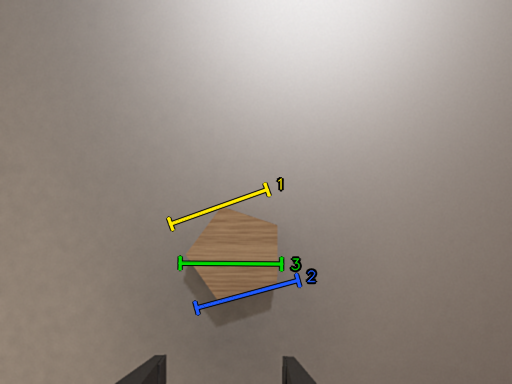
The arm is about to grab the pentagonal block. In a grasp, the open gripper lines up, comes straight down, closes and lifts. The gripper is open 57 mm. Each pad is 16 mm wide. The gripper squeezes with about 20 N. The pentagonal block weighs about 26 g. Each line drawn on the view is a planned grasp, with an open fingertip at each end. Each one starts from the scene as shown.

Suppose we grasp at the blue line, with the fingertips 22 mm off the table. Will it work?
Yes

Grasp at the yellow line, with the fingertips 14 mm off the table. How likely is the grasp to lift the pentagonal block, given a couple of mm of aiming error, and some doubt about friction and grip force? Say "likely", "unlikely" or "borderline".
unlikely
